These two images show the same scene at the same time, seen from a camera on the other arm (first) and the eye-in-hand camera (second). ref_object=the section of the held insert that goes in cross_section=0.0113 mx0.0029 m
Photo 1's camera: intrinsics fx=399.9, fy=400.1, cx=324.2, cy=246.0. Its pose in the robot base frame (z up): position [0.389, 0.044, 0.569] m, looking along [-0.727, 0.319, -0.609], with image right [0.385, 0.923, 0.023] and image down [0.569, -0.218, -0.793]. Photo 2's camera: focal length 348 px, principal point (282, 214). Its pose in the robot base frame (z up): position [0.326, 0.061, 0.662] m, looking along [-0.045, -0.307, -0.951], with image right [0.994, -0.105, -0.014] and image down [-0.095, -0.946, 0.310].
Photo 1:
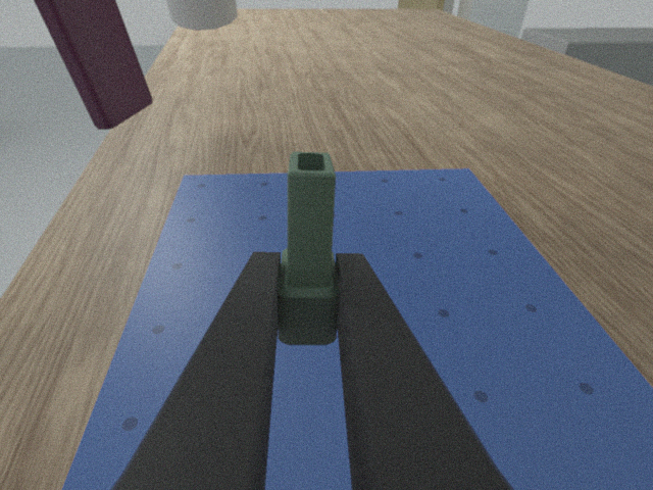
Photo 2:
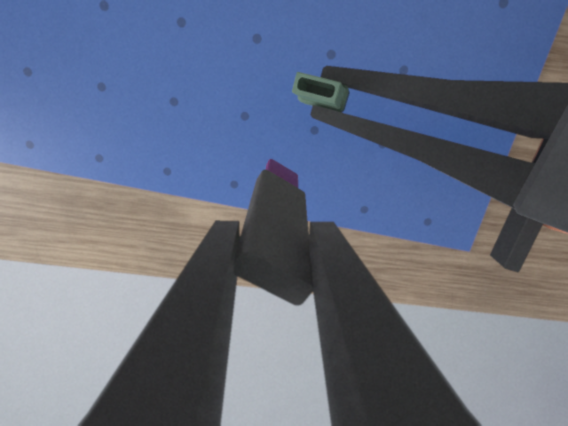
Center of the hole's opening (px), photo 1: (311, 161)
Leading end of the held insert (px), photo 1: (126, 115)
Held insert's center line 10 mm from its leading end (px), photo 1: (96, 42)
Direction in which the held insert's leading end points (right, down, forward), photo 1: [0.11, 0.77, 0.62]
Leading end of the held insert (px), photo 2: (282, 169)
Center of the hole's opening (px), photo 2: (315, 87)
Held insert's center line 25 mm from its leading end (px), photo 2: (279, 199)
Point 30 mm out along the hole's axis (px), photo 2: (299, 72)
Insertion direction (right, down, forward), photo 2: [0.23, -0.22, 0.95]
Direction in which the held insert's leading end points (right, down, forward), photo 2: [0.03, -0.43, 0.90]
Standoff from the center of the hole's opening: 6 mm
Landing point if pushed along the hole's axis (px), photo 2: (286, 168)
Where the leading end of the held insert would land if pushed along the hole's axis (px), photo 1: (132, 152)
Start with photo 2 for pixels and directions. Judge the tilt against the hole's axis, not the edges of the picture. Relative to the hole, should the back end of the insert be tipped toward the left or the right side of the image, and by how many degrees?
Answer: Toward the left side, 11.1 degrees
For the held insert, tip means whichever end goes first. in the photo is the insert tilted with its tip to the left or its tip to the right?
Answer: left
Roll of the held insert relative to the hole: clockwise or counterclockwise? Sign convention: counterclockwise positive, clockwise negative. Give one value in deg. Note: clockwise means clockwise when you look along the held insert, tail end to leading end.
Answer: -18.1
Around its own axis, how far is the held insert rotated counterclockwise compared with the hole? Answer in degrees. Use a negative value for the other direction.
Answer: -18.1
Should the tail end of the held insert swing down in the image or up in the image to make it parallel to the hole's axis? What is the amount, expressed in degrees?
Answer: 12.4° up
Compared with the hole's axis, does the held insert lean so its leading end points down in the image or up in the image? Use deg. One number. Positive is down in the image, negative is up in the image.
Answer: -12.4
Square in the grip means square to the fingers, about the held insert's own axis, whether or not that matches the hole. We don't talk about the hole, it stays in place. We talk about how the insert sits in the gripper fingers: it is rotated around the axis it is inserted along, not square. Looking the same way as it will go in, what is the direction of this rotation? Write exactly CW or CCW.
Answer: CW
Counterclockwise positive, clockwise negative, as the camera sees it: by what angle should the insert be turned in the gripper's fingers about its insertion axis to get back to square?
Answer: 29.9°
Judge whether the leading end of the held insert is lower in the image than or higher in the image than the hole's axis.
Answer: Lower
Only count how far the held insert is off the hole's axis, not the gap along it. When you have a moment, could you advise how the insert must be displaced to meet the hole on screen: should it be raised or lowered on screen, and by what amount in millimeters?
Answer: Raised, 26 mm
